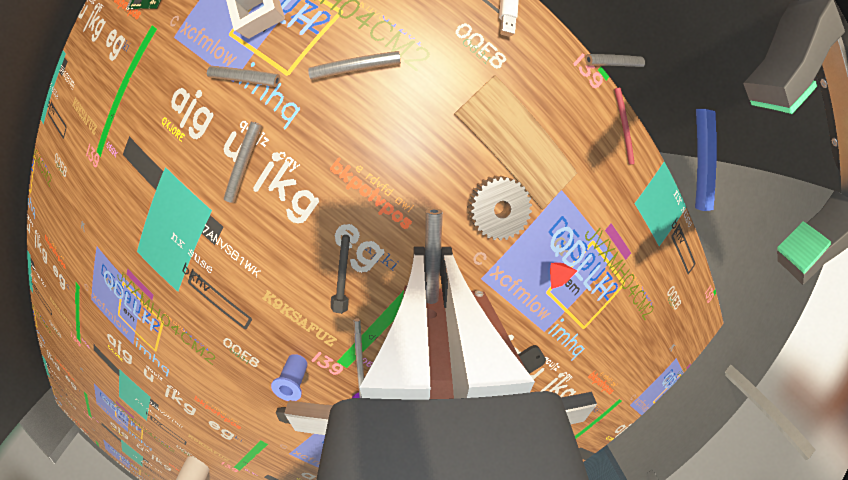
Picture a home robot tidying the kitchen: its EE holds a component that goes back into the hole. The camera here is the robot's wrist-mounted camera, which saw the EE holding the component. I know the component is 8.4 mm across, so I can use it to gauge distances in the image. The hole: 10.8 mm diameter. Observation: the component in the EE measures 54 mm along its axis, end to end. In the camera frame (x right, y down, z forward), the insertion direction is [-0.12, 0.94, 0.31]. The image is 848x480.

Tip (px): (431, 299)
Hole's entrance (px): (427, 313)
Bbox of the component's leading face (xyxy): [424, 294, 438, 303]
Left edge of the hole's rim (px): (418, 311)
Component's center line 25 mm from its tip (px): (432, 262)
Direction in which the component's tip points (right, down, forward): [0.00, 0.88, 0.48]

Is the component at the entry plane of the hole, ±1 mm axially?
No
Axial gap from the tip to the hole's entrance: 7.4 mm
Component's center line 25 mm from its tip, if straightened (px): (437, 259)
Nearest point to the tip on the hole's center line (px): (429, 302)
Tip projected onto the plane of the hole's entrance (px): (429, 310)

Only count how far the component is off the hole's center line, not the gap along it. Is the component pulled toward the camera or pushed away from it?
pushed

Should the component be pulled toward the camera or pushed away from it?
pulled

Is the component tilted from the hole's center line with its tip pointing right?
Yes

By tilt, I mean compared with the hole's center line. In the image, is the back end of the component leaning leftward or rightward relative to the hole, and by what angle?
Leftward, 5°

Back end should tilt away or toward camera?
away

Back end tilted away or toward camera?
toward
